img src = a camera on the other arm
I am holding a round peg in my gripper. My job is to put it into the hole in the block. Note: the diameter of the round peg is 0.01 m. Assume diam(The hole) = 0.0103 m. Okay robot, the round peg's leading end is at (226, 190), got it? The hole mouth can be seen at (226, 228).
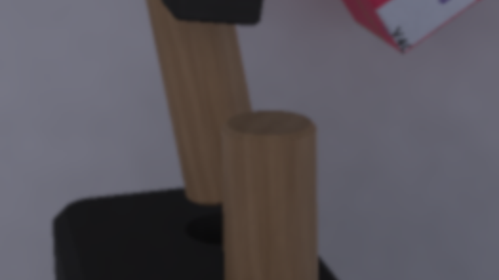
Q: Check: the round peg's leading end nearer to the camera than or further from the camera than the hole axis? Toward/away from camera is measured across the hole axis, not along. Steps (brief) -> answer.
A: Tip at (226, 190), hole at (226, 228)
Gap along the axis ≈ 5.4 mm
Pushed straight in, it lands at (227, 232)
Its miss has a component of 4.3 px nearer to the camera
Scale that way ≈ 3.15 px/mm
Offset = 4.3 / 3.15 = 1.4 mm
Final answer: Nearer
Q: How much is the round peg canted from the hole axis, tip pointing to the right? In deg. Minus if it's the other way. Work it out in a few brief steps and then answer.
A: Tip at (226, 190)
20 mm back along its center line: (195, 34)
If it were straight, that would be at (222, 31)
The difference has a component of 27.9 px to the left
At about 8.32 px/mm, that's 27.9 / 8.32 = 3.4 mm
Its tail end leans asin(3.4 / 20) = 10° that way, so its tip points to the right
Final answer: 10
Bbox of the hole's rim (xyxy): [185, 212, 266, 244]
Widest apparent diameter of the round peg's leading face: 72 px
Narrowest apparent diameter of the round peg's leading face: 25 px
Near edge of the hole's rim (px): (226, 244)
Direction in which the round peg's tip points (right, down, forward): [0.19, 0.97, 0.16]
